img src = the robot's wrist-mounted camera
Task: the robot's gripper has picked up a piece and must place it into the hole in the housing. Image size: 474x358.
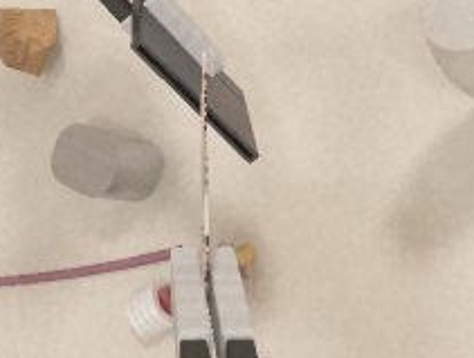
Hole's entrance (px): (196, 103)
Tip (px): (202, 126)
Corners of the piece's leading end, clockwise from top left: (202, 55), (205, 55), (202, 190), (199, 190)
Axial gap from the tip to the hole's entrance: 2 mm
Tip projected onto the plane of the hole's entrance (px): (202, 123)
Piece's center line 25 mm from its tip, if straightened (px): (208, 167)
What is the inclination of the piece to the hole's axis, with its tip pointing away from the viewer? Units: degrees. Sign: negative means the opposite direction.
-2.7
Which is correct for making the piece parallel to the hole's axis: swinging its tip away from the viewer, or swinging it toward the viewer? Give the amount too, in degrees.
Away, 2.7°
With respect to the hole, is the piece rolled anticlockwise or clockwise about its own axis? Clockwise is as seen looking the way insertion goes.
Clockwise
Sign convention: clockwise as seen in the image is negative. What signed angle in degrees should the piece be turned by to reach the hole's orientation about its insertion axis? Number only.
42.3
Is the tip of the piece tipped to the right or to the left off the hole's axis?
Right
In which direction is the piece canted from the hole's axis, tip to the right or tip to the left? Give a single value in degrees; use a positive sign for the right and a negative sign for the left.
3.9
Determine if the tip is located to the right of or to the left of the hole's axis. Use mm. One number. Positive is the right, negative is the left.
1
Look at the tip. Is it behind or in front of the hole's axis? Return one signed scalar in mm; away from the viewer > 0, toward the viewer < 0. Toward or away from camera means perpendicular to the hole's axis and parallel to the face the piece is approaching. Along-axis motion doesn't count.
7
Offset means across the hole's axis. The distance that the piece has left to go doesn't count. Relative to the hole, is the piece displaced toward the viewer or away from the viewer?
Away from the viewer
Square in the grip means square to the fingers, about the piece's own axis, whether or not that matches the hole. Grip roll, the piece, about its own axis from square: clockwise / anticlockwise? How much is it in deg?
Anticlockwise, 0.1°
